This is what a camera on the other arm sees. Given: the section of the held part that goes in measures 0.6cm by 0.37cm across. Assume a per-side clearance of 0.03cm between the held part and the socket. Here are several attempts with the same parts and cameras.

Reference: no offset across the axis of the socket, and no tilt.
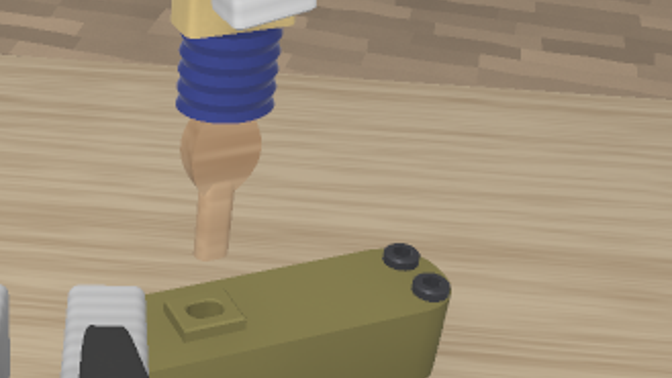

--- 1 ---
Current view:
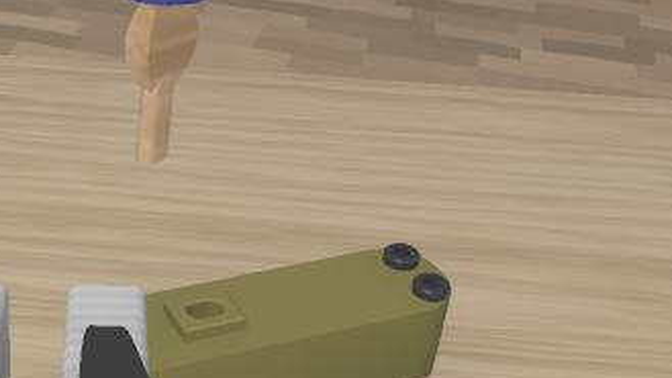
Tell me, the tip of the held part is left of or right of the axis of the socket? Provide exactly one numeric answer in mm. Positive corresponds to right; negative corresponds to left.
-11.1
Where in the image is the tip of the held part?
(151, 158)
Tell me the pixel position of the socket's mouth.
(205, 308)
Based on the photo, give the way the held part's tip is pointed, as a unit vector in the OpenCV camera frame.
[-0.05, 0.86, 0.50]

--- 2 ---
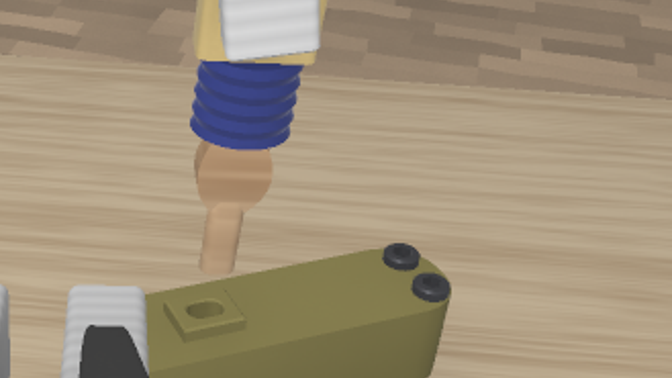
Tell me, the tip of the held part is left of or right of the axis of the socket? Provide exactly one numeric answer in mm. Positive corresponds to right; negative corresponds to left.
1.2
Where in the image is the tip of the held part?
(216, 268)
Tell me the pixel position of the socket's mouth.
(205, 308)
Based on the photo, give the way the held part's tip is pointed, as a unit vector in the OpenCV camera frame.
[-0.06, 0.78, 0.63]

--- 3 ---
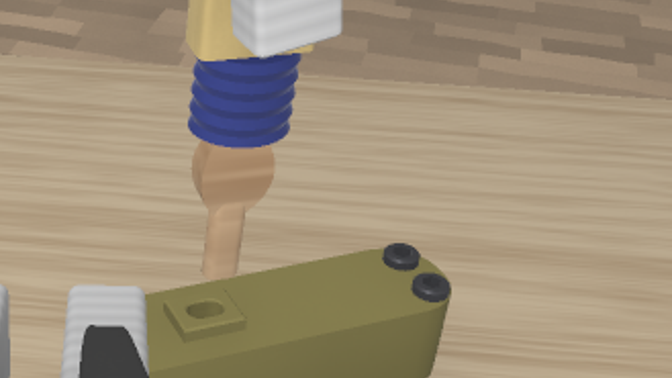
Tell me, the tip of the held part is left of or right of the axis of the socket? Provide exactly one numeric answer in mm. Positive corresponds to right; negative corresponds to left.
1.7
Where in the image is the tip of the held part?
(219, 272)
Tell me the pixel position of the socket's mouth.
(205, 308)
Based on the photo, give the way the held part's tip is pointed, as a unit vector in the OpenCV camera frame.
[-0.03, 0.79, 0.61]
